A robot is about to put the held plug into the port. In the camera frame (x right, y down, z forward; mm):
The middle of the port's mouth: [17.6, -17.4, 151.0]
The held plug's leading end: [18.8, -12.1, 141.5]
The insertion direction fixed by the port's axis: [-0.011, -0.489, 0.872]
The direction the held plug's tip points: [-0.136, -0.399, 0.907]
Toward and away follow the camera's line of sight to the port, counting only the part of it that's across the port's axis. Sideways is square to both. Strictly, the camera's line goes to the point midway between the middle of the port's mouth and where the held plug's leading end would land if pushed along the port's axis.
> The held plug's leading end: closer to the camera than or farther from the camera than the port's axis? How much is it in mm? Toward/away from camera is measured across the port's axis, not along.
farther, 0.4 mm

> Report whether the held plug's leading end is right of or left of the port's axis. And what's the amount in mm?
right, 0.9 mm

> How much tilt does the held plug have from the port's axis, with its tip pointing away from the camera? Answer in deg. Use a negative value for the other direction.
3

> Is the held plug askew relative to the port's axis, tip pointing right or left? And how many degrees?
left, 9 degrees
